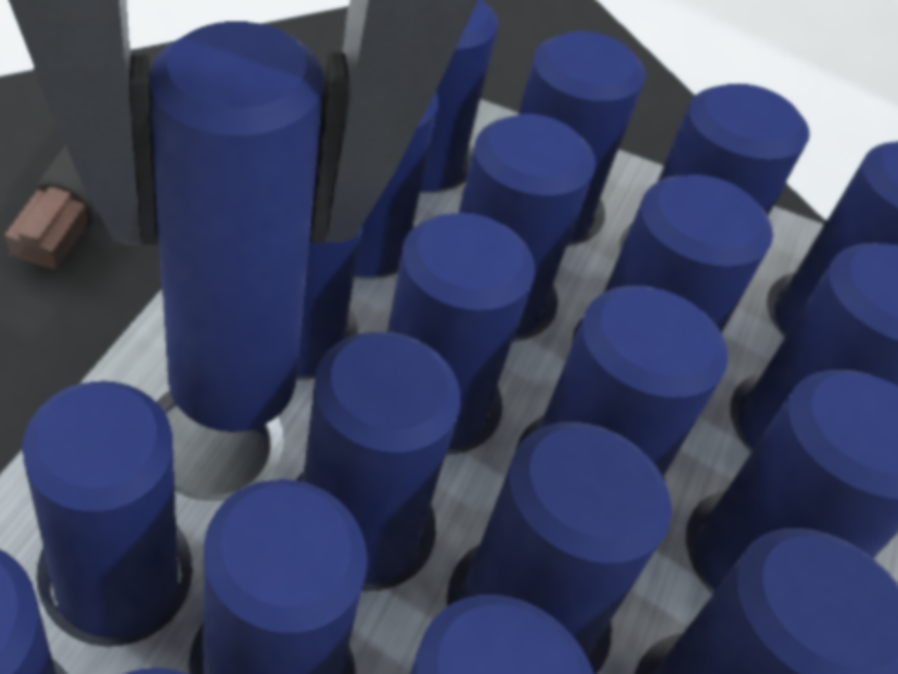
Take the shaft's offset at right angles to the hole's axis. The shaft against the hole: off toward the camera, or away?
toward the camera

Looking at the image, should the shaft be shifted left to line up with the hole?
Yes

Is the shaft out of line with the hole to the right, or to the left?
right

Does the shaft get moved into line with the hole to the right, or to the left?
left
